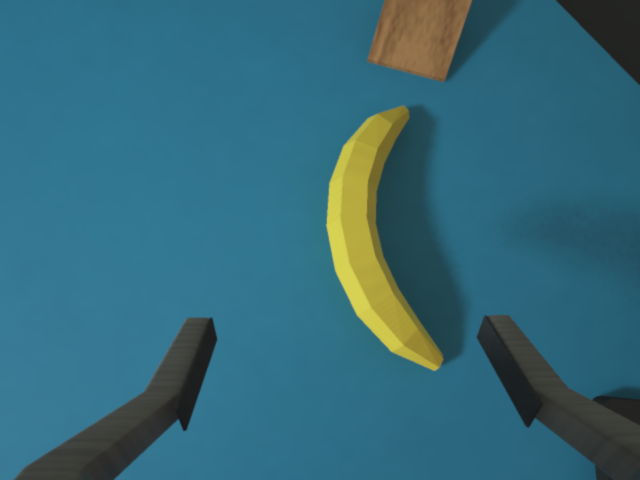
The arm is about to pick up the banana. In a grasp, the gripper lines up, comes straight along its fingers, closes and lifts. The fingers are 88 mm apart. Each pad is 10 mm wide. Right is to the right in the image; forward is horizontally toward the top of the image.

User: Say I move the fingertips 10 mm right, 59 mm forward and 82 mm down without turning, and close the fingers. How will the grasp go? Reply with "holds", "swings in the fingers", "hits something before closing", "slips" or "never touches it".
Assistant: holds

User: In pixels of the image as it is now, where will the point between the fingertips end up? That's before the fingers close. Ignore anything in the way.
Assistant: (349, 227)

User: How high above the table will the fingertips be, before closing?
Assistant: 12 mm

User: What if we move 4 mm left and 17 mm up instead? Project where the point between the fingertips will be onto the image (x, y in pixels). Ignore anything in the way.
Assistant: (338, 328)

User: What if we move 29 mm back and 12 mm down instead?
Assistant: (346, 413)

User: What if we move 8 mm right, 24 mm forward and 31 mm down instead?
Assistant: (358, 271)

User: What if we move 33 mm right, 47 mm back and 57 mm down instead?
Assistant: (409, 428)
